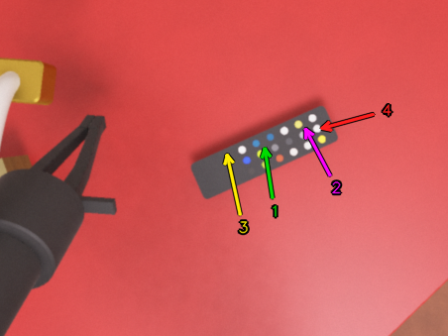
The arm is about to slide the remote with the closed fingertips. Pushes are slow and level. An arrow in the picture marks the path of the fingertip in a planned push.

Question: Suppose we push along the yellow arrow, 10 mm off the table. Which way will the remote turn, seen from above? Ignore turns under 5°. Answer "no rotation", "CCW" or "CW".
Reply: CW
